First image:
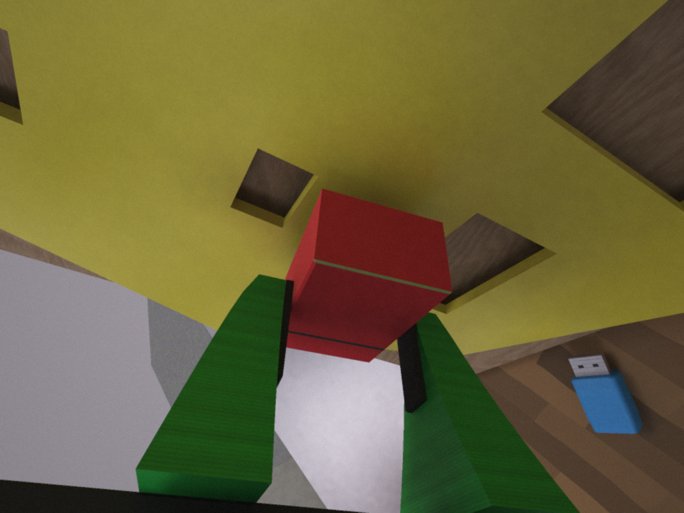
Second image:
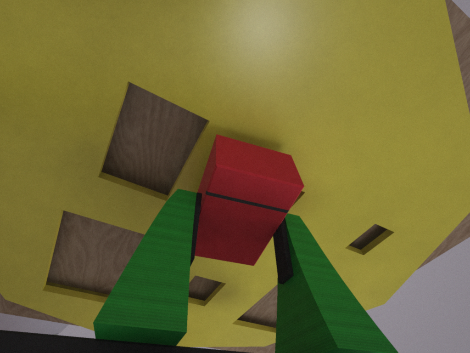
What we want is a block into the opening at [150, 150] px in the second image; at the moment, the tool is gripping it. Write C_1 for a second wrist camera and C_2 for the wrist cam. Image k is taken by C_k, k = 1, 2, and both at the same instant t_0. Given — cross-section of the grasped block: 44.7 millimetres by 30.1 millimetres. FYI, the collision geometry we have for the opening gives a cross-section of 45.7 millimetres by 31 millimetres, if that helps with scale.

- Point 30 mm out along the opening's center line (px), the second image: (131, 200)
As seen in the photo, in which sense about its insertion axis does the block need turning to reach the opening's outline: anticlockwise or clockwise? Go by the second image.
clockwise
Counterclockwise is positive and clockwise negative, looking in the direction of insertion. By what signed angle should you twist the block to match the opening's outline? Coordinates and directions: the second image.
-11°
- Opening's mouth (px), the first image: (459, 272)
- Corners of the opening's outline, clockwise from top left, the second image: (128, 81), (209, 121), (166, 201), (98, 177)
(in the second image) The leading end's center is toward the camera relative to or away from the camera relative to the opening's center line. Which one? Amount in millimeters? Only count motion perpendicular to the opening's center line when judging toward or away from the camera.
Away, 9 mm
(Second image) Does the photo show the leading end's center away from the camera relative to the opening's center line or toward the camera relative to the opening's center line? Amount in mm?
Away, 9 mm
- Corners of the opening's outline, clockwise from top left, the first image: (377, 288), (477, 212), (557, 253), (446, 314)
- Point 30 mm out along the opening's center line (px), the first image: (472, 364)
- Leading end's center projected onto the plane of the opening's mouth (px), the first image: (352, 236)
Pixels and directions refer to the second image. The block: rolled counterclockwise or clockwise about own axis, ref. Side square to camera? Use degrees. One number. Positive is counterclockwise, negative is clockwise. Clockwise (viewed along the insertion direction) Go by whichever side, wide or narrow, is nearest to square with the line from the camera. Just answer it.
-23
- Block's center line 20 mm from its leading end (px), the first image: (348, 322)
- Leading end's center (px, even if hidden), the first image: (351, 257)
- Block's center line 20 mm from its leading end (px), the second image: (238, 223)
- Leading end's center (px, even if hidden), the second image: (235, 188)
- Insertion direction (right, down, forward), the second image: [-0.05, -0.60, 0.80]
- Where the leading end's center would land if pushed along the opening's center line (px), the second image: (234, 178)
